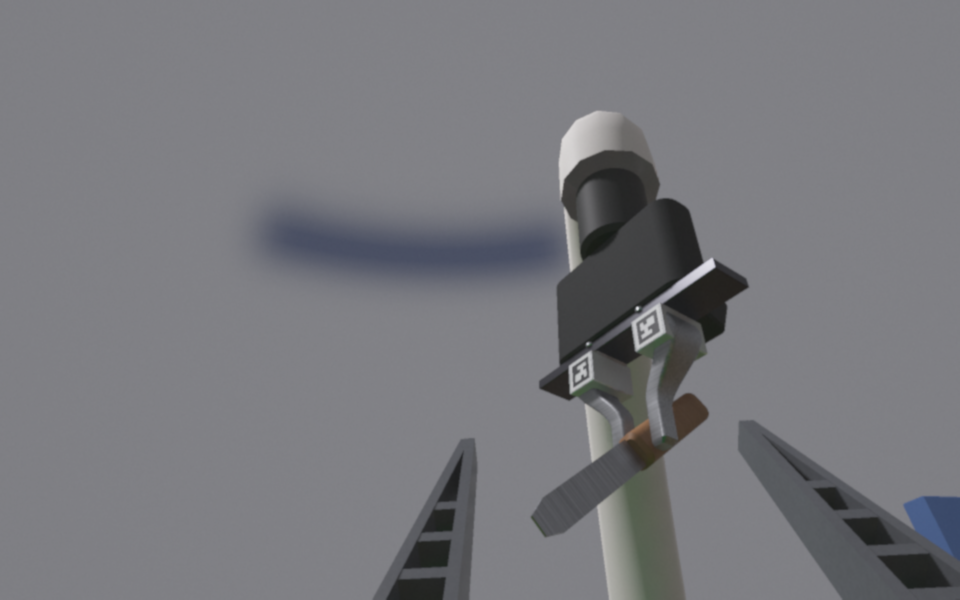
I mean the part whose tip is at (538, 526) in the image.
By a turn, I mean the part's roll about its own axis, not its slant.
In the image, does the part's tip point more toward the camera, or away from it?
Toward
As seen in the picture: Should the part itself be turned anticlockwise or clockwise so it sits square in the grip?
Clockwise
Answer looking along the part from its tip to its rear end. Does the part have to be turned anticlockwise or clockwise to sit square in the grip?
Clockwise
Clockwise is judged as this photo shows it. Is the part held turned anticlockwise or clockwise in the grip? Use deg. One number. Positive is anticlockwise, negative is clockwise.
10.7
